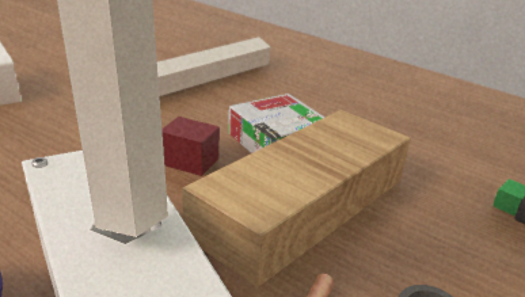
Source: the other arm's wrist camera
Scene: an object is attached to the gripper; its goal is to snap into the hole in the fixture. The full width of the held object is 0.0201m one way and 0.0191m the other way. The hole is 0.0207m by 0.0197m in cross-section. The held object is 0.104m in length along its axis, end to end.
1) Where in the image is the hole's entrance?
(127, 220)
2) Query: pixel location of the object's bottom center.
(131, 216)
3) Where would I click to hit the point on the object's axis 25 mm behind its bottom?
(121, 139)
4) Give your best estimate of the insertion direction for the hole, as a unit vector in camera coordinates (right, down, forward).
[-0.07, 0.82, 0.57]
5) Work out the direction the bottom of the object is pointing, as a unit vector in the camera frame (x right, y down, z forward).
[-0.05, 0.84, 0.55]
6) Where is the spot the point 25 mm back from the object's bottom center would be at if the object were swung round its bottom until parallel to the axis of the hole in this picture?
(123, 140)
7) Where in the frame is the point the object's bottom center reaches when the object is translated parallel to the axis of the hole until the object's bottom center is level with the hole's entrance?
(133, 236)
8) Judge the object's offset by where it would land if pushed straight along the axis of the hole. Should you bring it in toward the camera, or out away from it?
Out away from it
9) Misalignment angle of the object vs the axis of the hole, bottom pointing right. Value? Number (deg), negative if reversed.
1
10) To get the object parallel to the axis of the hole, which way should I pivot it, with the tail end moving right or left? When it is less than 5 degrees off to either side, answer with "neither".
neither
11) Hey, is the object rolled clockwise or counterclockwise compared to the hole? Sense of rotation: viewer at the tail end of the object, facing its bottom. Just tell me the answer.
Counterclockwise
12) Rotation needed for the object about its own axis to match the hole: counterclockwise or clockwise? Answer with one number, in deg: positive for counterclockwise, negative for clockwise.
-9
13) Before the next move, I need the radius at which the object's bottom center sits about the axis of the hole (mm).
8
